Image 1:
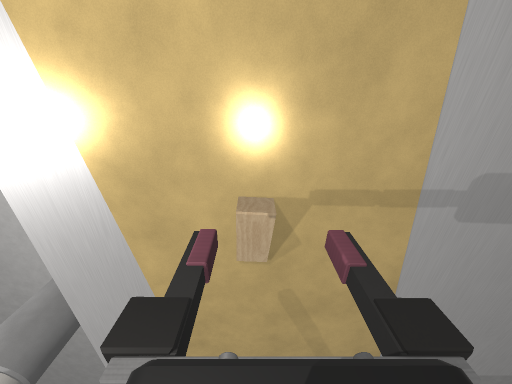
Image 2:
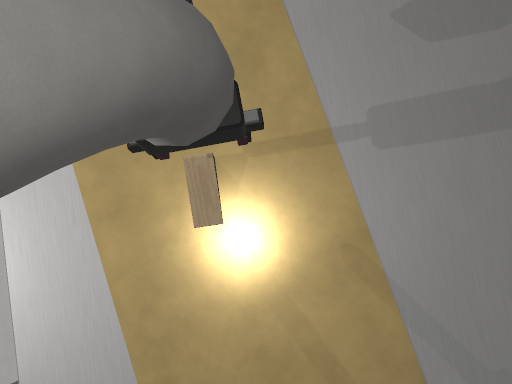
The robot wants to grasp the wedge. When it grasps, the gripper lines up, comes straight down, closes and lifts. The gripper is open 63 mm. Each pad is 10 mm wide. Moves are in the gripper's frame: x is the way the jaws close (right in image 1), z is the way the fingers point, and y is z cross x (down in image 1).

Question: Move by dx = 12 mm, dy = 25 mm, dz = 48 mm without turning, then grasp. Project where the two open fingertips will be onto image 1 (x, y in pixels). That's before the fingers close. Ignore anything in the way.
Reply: [242, 225] and [316, 226]

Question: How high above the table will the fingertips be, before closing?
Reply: 6 mm

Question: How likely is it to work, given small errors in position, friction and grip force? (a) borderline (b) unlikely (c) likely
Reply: b
